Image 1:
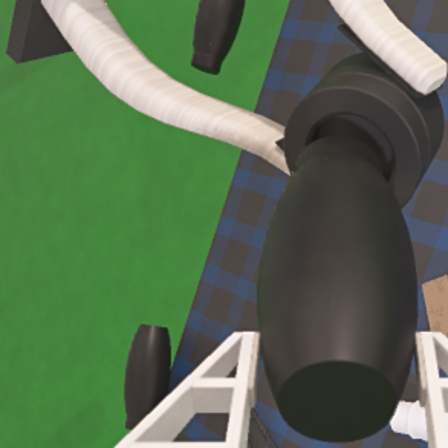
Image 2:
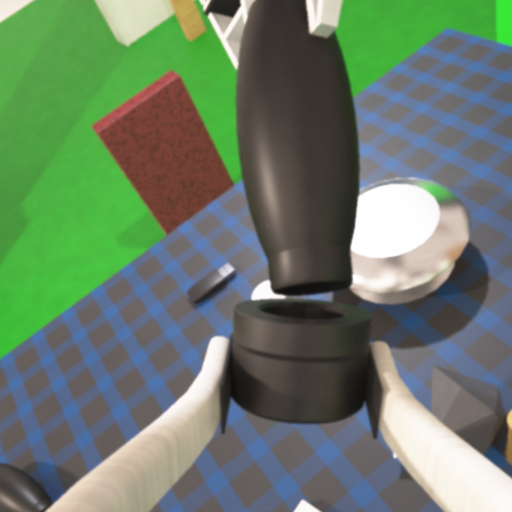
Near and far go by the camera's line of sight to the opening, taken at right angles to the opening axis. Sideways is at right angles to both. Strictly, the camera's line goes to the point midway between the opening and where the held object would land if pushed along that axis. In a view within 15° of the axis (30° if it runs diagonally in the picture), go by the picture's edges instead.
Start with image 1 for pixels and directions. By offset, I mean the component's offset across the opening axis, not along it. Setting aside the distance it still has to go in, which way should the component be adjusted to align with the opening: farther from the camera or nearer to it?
Nearer

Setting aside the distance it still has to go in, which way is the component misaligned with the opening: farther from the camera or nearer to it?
Farther

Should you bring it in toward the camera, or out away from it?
In toward the camera

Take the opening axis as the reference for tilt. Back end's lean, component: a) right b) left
a
